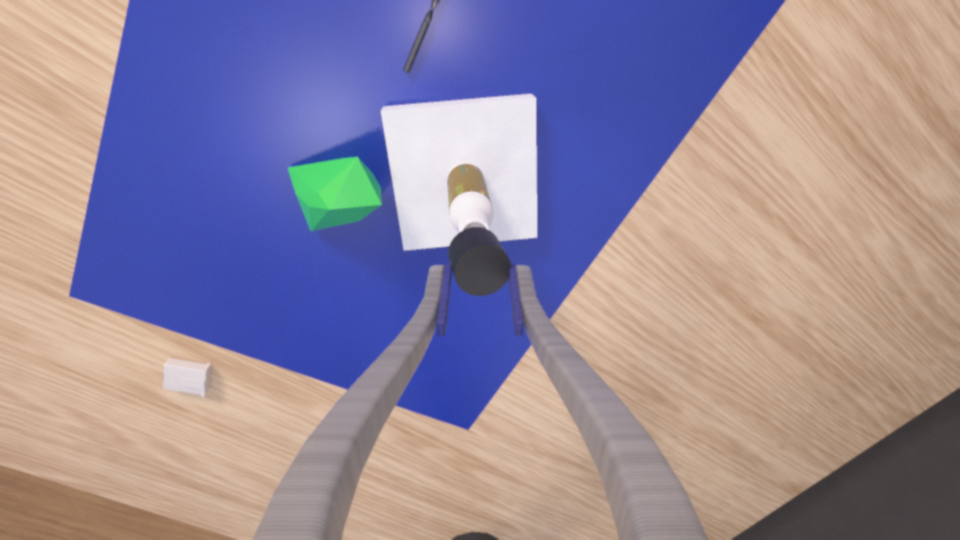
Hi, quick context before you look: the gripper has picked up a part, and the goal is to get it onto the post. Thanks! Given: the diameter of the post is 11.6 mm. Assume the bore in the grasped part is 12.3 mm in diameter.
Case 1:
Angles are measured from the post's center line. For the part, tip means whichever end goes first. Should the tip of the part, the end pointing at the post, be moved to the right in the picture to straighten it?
Yes
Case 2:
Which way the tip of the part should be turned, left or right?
It should be turned to the right.
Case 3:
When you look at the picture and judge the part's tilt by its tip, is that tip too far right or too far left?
The tip is too far left.
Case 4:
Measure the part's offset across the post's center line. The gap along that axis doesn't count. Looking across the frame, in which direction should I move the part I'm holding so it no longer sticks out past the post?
To the right.
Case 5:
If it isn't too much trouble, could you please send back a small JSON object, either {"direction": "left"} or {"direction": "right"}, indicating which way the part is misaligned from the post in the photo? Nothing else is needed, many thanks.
{"direction": "left"}
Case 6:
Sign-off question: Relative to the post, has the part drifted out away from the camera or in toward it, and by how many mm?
In toward the camera, 7 mm
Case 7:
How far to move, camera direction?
7 mm away from the camera.
